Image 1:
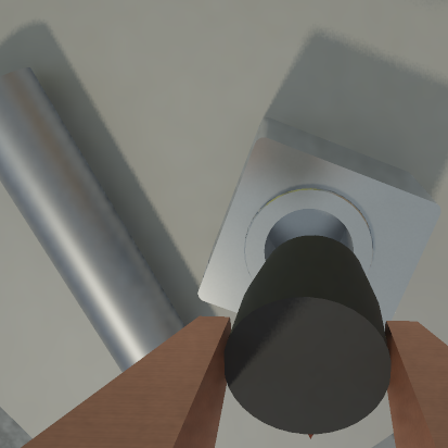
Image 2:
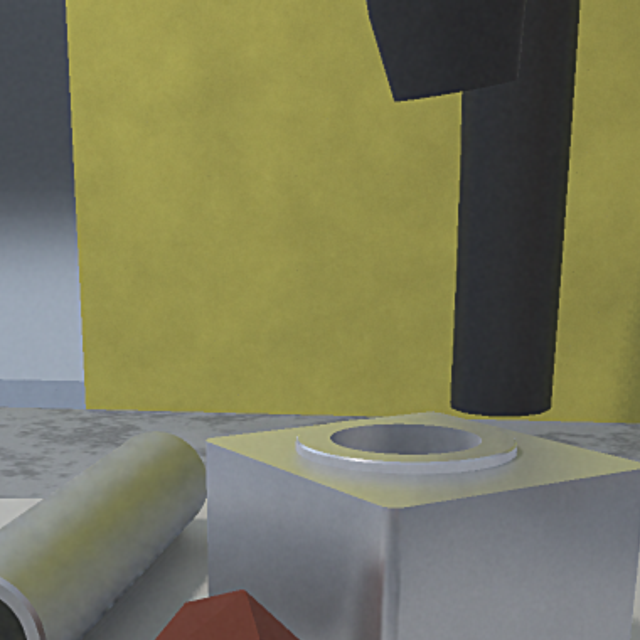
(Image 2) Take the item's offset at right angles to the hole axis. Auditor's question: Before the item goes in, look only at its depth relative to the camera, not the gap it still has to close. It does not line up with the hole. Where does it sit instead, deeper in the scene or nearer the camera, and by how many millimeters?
Deeper in the scene, 15.1 mm
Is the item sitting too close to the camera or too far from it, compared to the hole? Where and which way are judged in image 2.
Too far
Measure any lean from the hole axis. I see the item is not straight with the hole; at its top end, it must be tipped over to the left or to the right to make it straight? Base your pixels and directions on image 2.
It must be tipped to the right.
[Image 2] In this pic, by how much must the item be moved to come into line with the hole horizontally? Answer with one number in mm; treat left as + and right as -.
+6.9 mm
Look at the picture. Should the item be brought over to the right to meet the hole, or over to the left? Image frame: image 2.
left
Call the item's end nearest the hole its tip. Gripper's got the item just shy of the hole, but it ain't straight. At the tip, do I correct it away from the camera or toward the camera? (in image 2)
Toward
